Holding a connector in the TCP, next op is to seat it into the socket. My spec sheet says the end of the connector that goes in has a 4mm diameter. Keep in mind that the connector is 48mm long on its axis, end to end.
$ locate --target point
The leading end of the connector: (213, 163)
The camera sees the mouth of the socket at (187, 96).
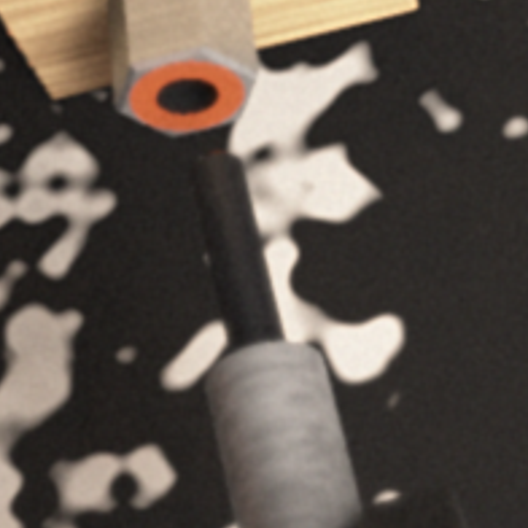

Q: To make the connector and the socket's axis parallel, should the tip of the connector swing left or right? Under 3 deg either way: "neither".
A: right
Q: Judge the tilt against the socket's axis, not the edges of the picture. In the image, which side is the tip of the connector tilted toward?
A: Left
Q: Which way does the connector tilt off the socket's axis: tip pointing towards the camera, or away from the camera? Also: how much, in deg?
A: away, 1 deg
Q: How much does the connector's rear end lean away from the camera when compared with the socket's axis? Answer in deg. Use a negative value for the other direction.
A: -1
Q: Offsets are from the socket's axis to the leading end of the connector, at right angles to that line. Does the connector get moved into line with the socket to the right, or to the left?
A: left
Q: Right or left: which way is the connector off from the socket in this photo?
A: It's off to the right.
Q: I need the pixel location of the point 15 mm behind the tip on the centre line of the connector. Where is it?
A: (255, 337)
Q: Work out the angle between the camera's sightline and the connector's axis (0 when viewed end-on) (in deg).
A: 55 deg
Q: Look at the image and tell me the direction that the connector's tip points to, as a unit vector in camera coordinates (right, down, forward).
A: [-0.21, -0.85, 0.49]
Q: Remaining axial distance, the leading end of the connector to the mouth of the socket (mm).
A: 6.3 mm
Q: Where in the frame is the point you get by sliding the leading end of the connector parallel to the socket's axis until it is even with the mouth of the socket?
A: (206, 91)
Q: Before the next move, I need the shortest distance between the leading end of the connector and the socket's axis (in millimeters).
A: 1.4 mm
